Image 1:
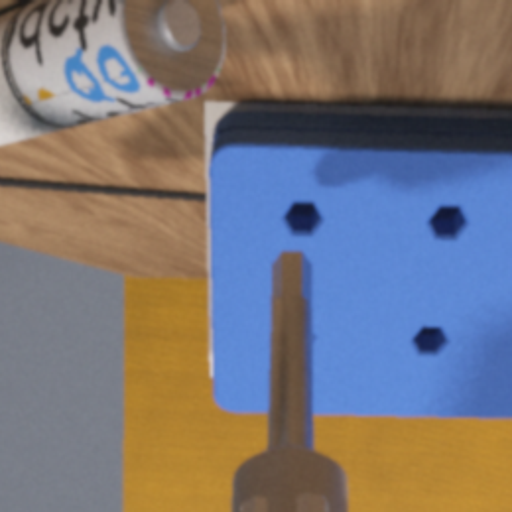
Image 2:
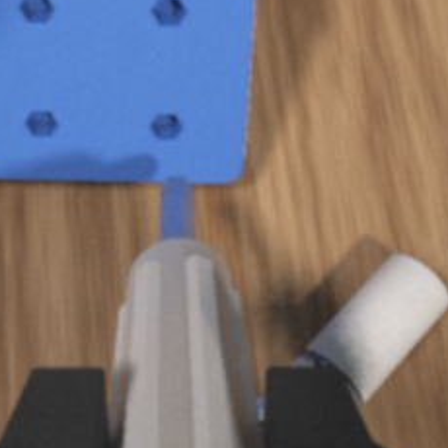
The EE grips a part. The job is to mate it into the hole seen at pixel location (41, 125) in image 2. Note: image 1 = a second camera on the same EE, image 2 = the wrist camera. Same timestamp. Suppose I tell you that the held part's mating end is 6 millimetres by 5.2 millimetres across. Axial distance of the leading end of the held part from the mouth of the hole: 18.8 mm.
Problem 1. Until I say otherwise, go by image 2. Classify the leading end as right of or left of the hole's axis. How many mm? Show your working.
Leading end at (176, 189), hole at (41, 125)
Gap along the axis ≈ 18.8 mm
Pushed straight in, it lands at (176, 140)
Its miss has a component of 135.6 px right
Scale that way ≈ 5.16 px/mm
Offset = 135.6 / 5.16 = 26.3 mm
=> right, 26.3 mm
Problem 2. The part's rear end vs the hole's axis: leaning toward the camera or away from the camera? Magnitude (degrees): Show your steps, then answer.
If it were straight, the part would be seen about 31° from end-on
It's seen about 19° from end-on
Its rear end leans 31 - 19 = 12° toward the camera, so its leading end points away from the camera
=> toward, 12°
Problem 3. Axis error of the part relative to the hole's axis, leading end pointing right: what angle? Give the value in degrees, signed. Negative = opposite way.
1
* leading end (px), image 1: (292, 263)
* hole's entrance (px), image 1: (448, 222)
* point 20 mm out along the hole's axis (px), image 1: (463, 285)
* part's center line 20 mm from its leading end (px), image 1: (291, 360)
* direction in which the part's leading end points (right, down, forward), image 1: [0.01, -0.80, 0.60]
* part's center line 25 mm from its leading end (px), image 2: (178, 242)
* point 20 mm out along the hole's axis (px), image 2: (28, 177)
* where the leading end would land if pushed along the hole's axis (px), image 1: (291, 204)
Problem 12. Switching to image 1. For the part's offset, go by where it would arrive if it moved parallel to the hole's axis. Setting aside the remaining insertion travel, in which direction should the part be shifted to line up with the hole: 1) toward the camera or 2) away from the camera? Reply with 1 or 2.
2
